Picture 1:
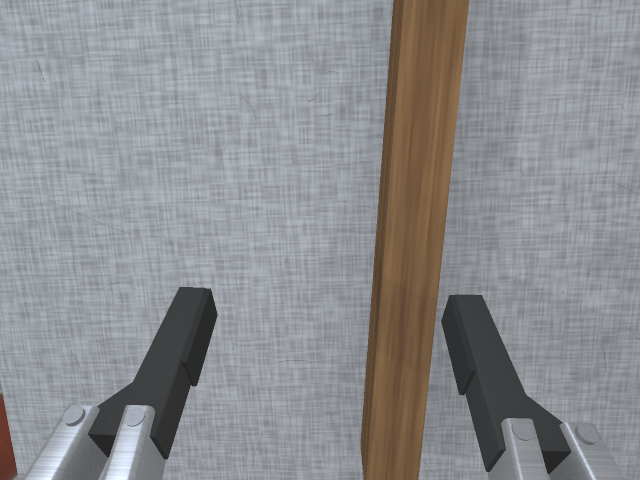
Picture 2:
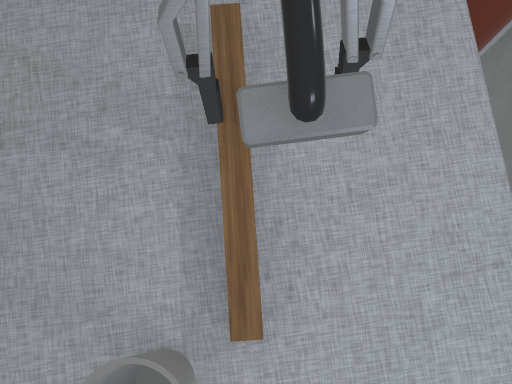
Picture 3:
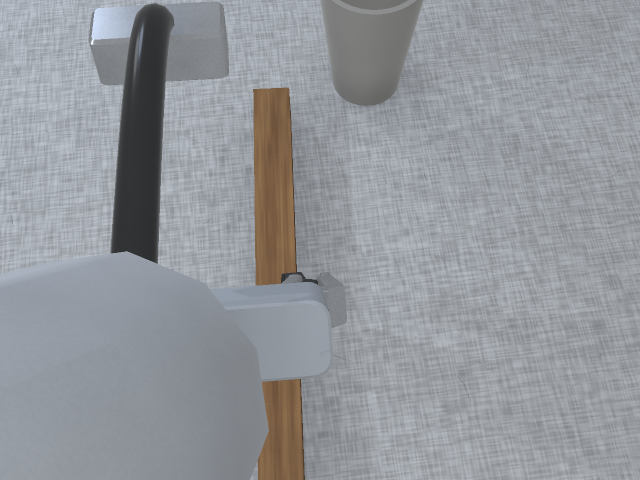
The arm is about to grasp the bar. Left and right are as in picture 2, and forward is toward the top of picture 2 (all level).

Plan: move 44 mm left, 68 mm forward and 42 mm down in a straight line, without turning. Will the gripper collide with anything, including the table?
No
